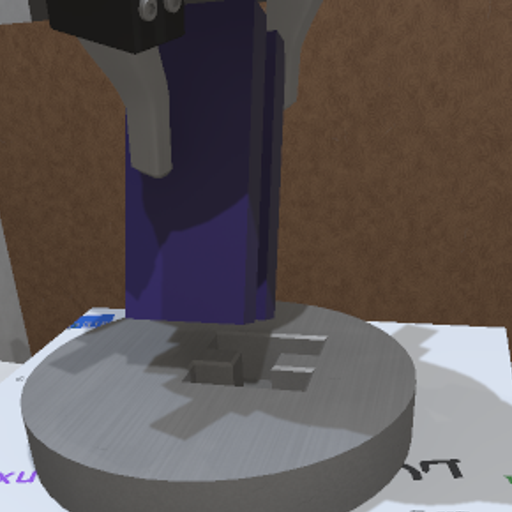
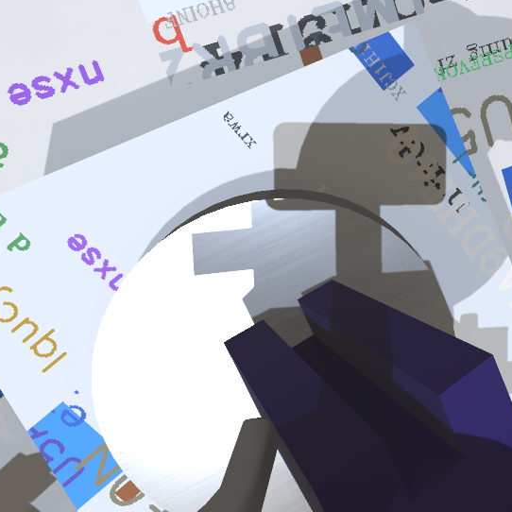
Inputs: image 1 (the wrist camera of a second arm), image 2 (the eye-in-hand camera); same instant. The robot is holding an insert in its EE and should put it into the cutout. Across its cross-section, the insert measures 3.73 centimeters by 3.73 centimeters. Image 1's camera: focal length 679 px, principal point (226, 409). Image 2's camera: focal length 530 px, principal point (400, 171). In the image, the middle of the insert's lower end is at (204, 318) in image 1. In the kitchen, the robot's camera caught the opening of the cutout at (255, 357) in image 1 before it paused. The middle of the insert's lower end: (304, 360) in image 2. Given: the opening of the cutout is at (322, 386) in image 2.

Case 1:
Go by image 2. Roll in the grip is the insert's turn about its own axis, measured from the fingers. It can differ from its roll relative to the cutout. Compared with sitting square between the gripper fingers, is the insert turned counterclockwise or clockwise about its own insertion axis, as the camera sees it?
Counterclockwise
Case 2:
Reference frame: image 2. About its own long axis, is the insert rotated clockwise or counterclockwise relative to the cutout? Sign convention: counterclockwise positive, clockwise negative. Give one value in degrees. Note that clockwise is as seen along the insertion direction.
-1
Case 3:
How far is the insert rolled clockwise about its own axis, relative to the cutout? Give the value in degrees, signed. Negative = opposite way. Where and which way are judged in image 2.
1
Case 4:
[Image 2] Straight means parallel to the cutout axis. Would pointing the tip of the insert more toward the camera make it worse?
No
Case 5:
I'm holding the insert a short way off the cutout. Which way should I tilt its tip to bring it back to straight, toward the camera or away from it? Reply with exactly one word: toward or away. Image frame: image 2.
toward
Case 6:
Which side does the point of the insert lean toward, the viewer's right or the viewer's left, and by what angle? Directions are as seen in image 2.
The viewer's left, 17°
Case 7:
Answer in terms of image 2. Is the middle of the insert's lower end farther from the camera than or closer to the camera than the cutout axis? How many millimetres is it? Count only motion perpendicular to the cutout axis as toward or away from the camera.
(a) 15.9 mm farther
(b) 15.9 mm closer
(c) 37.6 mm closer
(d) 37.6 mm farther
b
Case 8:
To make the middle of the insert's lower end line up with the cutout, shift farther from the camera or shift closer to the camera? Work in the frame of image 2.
farther
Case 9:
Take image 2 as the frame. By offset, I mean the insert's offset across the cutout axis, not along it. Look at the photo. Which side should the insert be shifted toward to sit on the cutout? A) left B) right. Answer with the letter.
B
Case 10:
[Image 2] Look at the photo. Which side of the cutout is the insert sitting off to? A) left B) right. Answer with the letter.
A
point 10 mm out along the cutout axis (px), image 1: (254, 329)
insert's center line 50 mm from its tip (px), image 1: (207, 154)
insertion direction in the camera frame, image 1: [0.06, 0.87, 0.49]
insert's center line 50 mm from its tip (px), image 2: (368, 424)
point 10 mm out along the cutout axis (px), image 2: (323, 401)
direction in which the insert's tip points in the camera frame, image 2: [-0.46, 0.02, 0.89]
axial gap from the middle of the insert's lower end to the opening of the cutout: 12.2 mm
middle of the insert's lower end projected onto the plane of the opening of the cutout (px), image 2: (304, 343)
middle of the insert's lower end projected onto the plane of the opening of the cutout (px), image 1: (207, 353)
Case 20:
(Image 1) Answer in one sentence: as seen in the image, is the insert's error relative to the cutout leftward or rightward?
Its error is leftward.
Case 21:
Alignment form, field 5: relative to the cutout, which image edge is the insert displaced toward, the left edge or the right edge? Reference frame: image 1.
Left edge
